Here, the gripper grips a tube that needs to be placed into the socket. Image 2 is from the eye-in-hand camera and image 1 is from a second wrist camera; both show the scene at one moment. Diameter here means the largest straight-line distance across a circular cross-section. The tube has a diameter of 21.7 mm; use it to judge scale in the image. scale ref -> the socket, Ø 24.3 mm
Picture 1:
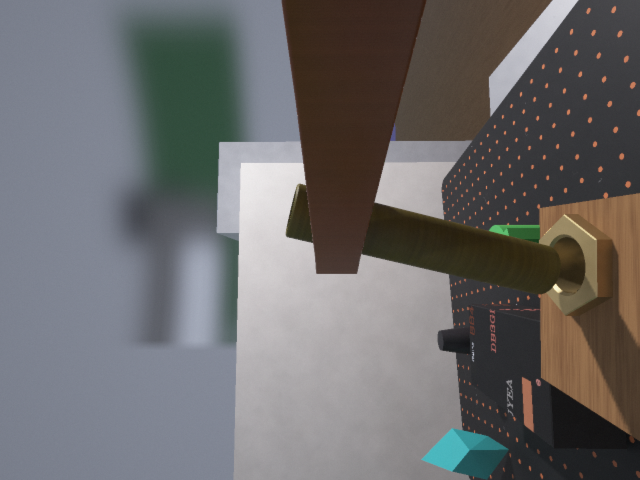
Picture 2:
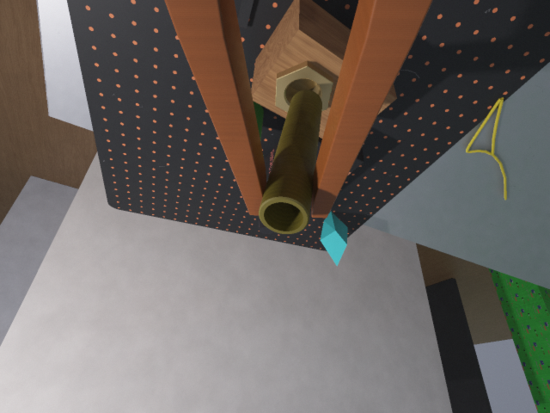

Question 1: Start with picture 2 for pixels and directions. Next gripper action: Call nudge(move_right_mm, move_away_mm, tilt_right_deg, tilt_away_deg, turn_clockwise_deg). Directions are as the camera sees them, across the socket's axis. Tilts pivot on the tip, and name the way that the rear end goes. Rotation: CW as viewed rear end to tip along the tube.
nudge(-2.3, -0.3, 5, 15, 0)
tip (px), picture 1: [540, 269]
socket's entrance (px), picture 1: [564, 264]
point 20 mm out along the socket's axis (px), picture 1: [517, 264]
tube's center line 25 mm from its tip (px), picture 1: [488, 257]
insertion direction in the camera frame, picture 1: [1.00, 0.00, -0.02]
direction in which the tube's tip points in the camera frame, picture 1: [0.97, 0.23, 0.13]
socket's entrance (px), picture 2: [303, 95]
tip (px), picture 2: [306, 105]
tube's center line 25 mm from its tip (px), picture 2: [302, 122]
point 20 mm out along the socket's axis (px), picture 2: [302, 114]
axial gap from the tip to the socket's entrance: 11 mm
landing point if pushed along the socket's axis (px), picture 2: [306, 95]
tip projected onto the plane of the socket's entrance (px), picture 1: [565, 269]
